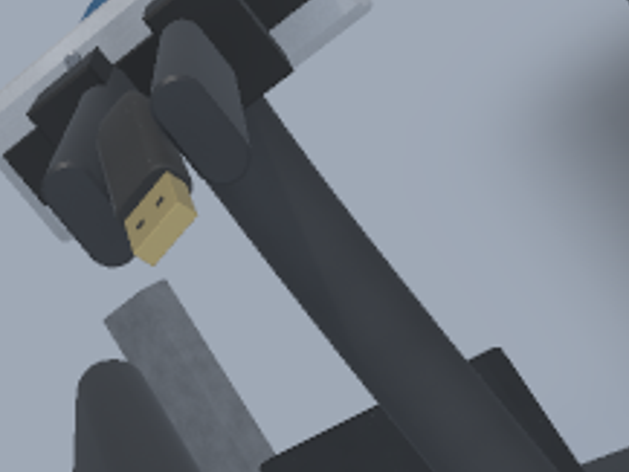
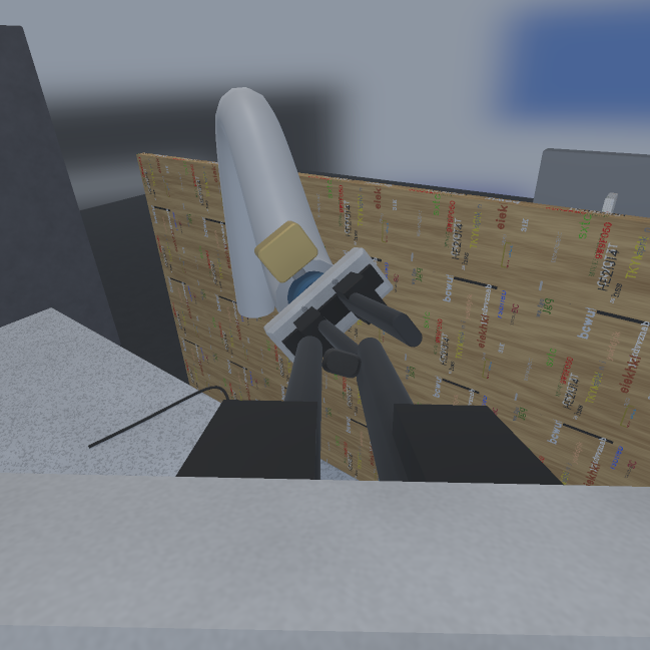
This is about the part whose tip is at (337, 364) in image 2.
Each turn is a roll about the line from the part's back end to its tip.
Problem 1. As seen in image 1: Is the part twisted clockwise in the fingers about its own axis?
No
